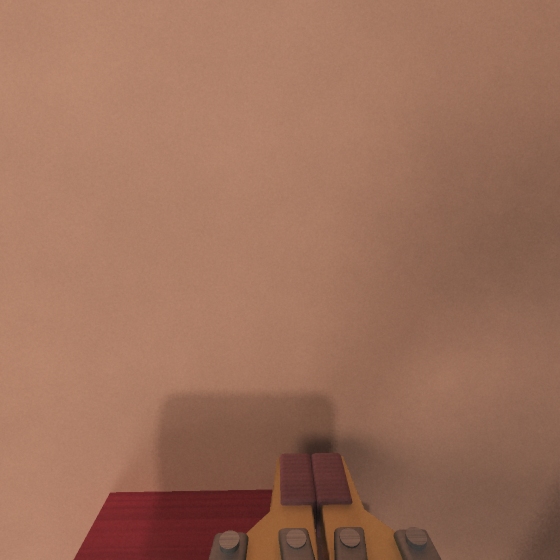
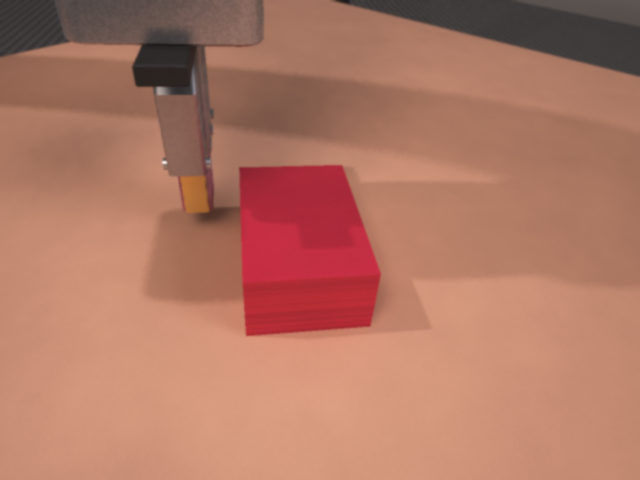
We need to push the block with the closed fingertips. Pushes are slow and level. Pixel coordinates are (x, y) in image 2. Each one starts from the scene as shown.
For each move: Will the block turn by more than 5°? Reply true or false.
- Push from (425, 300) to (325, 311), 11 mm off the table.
true
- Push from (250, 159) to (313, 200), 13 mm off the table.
true
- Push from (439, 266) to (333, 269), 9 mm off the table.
true
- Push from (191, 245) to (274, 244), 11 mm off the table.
false
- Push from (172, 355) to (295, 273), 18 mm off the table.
true
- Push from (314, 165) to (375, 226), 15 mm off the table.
true
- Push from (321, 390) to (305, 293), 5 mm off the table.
false
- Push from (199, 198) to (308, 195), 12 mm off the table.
true
